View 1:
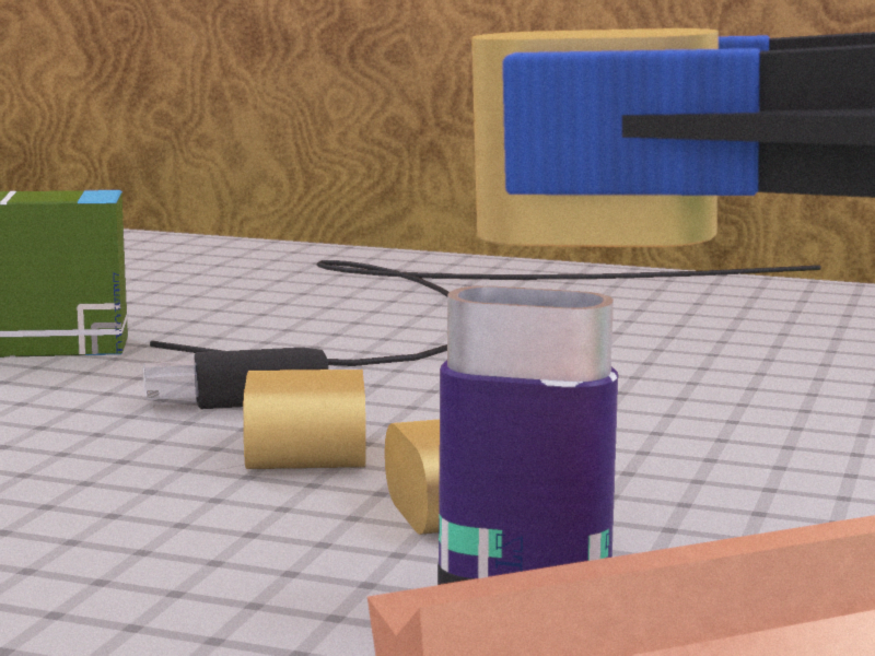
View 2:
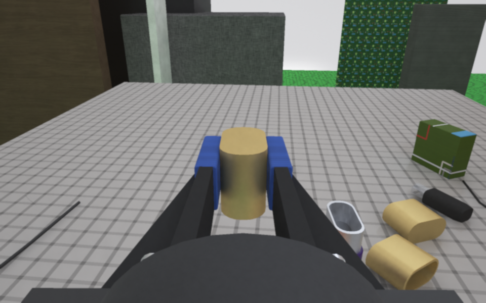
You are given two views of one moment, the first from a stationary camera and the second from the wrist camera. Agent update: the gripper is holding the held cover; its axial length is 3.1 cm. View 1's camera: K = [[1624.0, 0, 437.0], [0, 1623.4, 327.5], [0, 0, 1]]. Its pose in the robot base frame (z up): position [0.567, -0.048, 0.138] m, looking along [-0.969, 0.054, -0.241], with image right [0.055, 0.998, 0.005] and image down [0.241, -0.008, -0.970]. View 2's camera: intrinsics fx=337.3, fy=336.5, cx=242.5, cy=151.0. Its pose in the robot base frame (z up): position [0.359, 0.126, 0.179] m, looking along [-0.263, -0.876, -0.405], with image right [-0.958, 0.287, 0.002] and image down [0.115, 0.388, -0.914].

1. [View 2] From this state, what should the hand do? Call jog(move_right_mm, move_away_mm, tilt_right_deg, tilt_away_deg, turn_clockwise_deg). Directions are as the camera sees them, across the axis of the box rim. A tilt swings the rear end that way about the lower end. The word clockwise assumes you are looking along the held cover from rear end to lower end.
jog(53.2, 31.4, 0, -2, 1)
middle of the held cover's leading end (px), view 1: [595, 234]
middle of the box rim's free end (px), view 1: [530, 297]
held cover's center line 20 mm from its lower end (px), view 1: [594, 106]
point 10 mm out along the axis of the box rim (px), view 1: [531, 247]
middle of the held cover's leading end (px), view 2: [243, 199]
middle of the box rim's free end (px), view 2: [344, 216]
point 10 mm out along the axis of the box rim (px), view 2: [346, 201]
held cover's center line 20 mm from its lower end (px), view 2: [243, 161]
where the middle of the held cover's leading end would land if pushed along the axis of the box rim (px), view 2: [243, 238]
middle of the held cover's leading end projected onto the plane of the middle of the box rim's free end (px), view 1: [591, 382]
